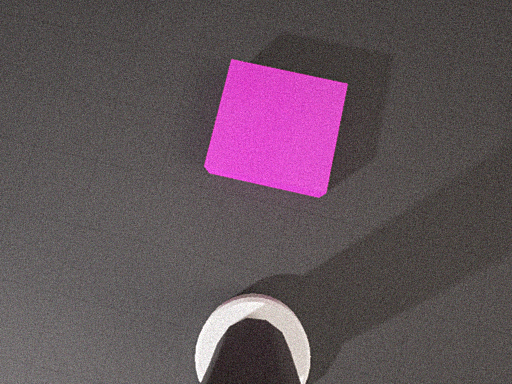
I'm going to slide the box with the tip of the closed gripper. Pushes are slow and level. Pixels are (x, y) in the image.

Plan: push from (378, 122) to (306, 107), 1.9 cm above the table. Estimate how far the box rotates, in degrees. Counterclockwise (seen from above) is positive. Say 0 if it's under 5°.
11
